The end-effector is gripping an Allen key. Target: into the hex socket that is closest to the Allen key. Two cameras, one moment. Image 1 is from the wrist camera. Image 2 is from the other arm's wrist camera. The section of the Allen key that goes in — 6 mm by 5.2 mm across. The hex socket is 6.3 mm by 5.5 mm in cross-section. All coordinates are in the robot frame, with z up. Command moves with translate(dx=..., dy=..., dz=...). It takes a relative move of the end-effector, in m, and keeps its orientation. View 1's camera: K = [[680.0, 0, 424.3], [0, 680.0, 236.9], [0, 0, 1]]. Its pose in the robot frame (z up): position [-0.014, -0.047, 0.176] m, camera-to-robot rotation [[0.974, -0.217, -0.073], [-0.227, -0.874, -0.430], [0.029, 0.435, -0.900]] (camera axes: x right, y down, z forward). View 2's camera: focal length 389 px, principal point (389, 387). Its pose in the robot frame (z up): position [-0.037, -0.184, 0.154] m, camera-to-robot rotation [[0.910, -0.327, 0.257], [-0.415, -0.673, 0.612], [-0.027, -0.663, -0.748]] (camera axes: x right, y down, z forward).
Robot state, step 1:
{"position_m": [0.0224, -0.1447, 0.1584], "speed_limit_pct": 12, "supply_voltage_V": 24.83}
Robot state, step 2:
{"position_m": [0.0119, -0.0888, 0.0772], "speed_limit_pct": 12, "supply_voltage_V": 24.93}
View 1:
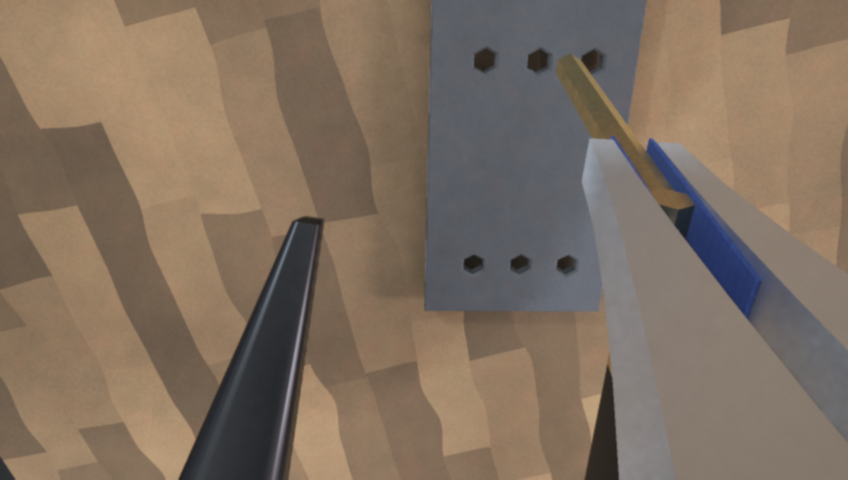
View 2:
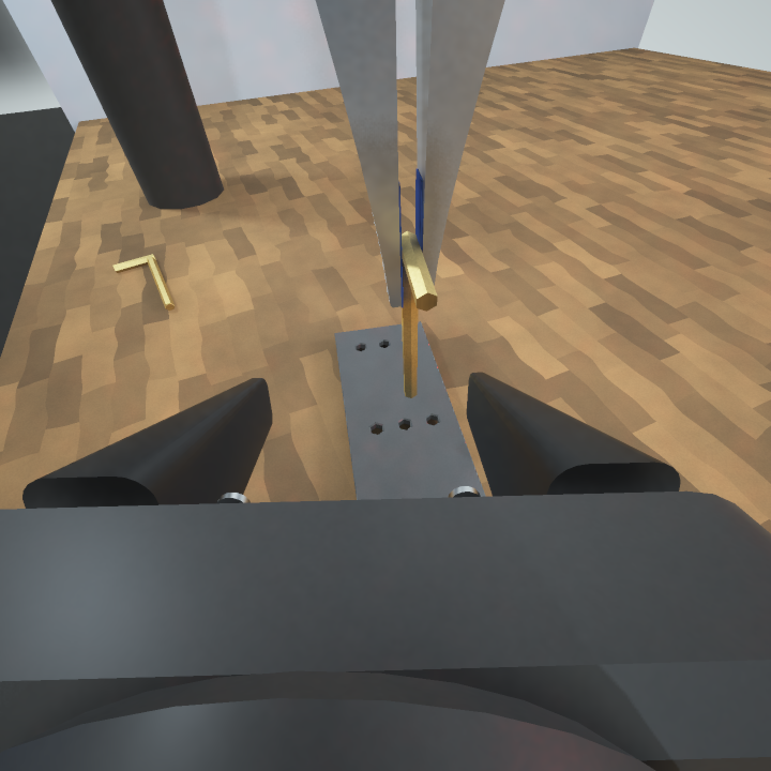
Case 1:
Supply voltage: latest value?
24.93 V
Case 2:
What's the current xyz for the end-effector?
[0.0119, -0.0888, 0.0772]
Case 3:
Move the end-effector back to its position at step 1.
translate(dx=0.0105, dy=-0.0559, dz=0.0812)
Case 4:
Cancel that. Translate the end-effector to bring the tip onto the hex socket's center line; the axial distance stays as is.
translate(dx=-0.0035, dy=-0.0019, dz=0.0000)
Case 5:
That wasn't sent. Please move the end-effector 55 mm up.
translate(dx=0.0000, dy=0.0000, dz=0.0550)
